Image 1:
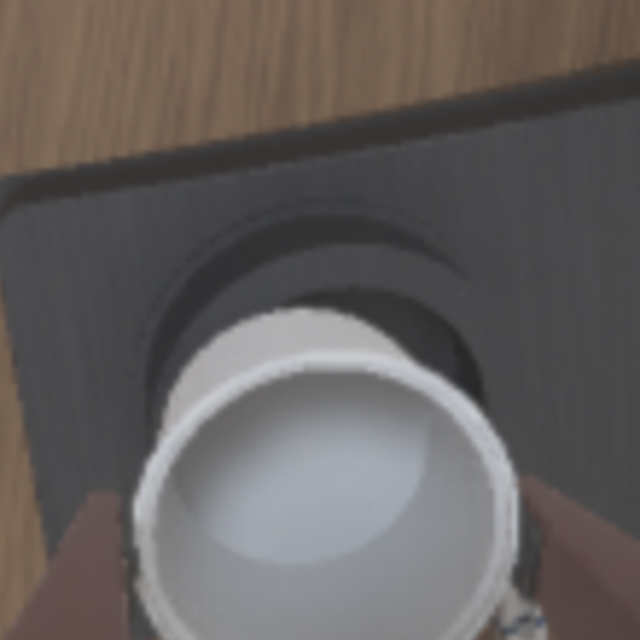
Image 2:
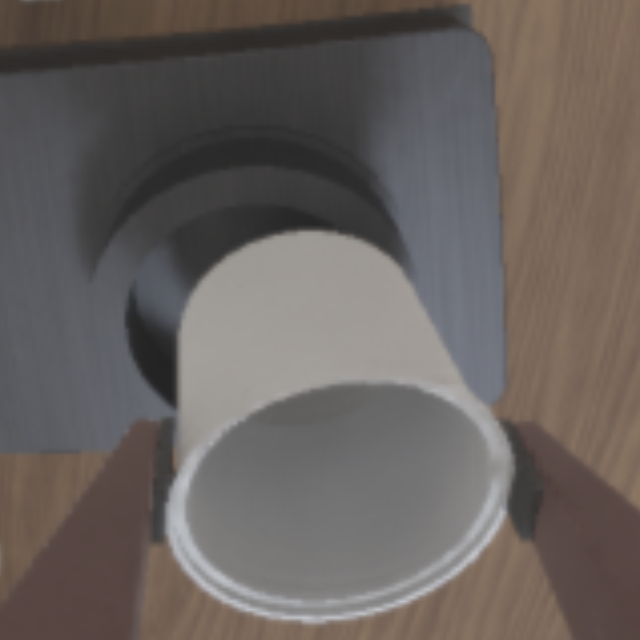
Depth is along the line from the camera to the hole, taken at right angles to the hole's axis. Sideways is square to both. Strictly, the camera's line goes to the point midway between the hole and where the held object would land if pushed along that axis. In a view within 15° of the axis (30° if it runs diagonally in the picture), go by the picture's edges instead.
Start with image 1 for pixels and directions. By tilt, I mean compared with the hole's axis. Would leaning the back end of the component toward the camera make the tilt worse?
Yes

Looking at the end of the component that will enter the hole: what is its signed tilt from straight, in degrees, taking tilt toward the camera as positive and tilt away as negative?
-8°

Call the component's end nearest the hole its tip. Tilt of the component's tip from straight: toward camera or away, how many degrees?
Away, 8°

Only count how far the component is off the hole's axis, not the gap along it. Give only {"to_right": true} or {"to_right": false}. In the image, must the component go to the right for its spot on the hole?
{"to_right": true}

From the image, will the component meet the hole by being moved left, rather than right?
No

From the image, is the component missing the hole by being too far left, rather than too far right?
Yes
